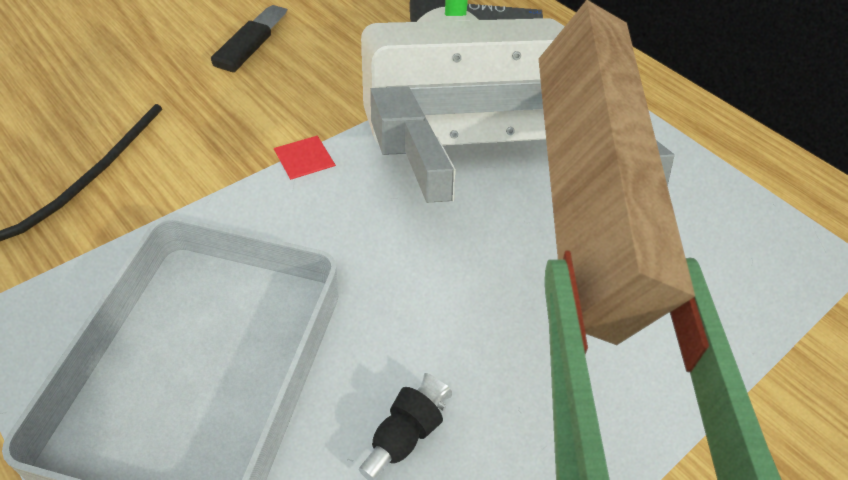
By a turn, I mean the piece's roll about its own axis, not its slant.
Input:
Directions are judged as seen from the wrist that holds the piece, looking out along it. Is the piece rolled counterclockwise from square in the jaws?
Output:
no
